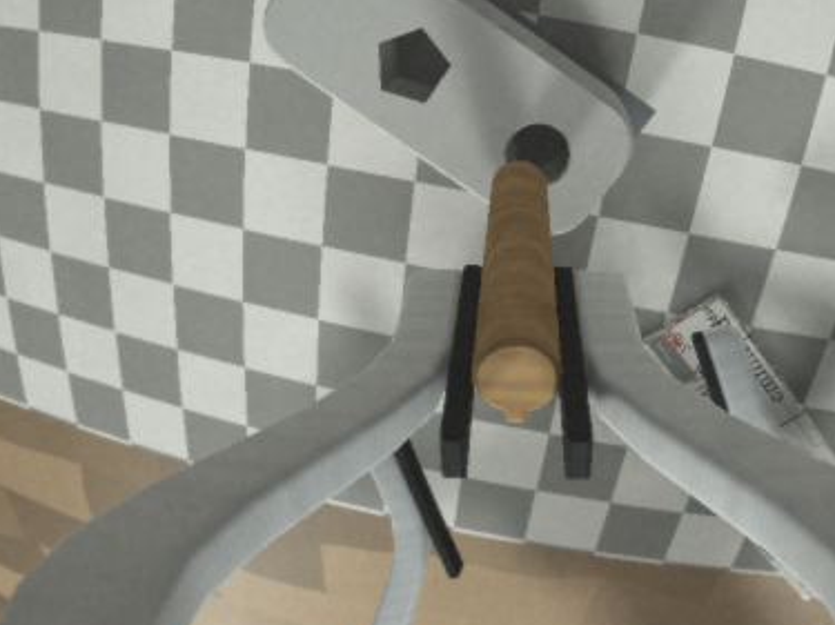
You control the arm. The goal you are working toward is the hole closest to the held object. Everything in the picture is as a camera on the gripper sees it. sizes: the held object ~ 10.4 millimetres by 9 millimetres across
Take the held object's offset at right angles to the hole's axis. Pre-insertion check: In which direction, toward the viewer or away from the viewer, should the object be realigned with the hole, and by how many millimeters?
Toward the viewer, 5 mm
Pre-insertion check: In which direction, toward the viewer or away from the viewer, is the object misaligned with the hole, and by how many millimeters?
Away from the viewer, 5 mm
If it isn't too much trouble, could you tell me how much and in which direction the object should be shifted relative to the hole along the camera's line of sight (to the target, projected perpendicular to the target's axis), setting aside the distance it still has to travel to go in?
5 mm toward the camera
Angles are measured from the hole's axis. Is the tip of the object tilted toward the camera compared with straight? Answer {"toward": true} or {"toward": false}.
{"toward": true}
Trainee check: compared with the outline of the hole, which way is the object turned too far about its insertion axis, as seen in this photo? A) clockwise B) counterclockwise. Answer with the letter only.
B
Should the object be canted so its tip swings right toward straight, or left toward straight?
Right
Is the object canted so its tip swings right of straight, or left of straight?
Left
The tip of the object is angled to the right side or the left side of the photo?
It is angled to the left side.
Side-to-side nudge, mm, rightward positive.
2 mm
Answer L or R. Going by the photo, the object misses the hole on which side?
L
